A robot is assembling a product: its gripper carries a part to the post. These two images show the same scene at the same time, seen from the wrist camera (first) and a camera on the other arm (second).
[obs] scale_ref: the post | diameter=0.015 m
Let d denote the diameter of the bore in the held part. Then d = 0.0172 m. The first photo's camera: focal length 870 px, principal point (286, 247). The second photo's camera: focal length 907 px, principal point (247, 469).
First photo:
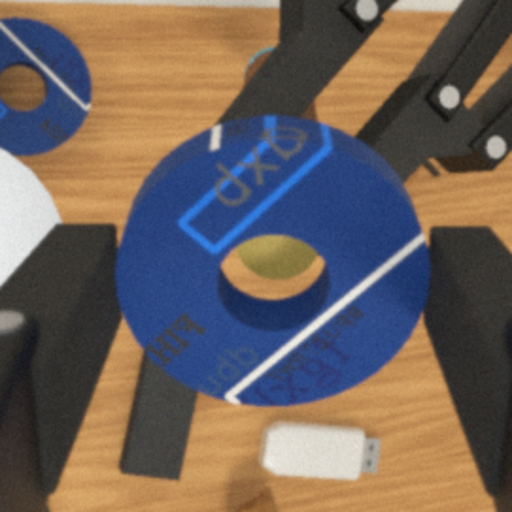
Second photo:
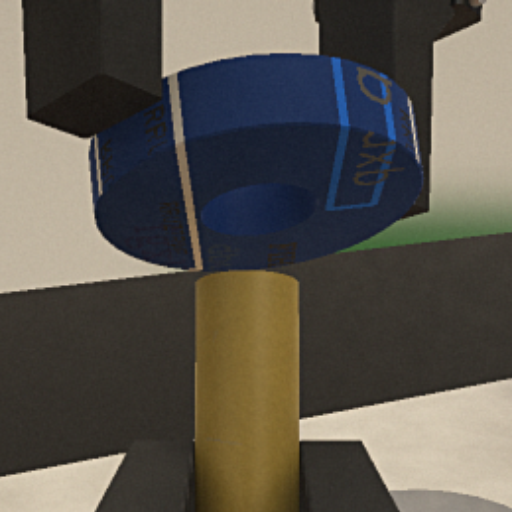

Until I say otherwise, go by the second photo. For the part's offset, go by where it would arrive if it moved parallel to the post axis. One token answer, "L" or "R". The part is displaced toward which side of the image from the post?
R
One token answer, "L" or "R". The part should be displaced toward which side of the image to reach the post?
L
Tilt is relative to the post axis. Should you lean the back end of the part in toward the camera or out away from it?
toward
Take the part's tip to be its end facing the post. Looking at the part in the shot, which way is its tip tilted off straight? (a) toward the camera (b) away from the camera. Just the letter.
a
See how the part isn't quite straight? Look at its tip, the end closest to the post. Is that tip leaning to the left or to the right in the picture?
Right
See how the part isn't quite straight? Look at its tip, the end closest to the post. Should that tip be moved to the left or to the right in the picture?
Left
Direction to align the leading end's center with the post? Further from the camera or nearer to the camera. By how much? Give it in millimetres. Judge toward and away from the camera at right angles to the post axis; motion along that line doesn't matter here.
further, 0.5 mm
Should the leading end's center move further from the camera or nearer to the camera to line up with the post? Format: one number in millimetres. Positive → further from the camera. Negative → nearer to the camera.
0.5
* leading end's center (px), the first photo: (272, 254)
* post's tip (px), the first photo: (277, 240)
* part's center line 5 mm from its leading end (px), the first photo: (273, 270)
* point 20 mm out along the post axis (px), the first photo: (278, 286)
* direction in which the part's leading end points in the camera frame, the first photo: [-0.03, -0.49, 0.87]
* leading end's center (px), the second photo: (259, 211)
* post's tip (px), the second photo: (247, 284)
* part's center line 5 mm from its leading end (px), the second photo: (255, 178)
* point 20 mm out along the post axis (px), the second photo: (247, 150)
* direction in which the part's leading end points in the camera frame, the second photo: [0.11, 0.98, -0.14]
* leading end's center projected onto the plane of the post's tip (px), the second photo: (259, 283)
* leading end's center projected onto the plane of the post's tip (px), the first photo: (272, 231)
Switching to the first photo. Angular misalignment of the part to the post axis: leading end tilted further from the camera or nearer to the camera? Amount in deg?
nearer, 8 deg
